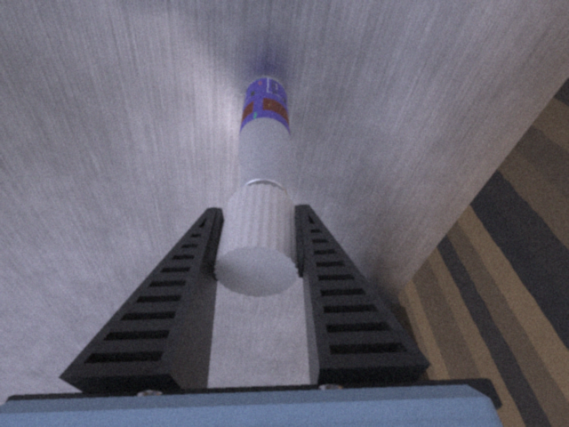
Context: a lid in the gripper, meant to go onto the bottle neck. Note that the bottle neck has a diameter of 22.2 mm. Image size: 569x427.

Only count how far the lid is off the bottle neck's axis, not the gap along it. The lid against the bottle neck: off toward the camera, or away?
toward the camera

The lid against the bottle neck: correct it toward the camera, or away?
away

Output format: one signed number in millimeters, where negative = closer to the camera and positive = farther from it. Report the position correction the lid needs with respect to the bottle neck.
4.1

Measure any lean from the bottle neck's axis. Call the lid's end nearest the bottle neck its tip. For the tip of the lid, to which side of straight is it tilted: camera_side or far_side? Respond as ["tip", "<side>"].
["tip", "far_side"]

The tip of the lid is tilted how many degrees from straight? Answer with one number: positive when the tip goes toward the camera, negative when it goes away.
-2.8°

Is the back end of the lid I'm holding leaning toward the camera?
Yes.

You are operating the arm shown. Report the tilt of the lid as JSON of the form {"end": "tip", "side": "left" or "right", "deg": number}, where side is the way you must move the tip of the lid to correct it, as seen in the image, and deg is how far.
{"end": "tip", "side": "left", "deg": 1.9}

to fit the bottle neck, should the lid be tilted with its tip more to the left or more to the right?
left

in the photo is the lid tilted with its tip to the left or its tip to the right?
right
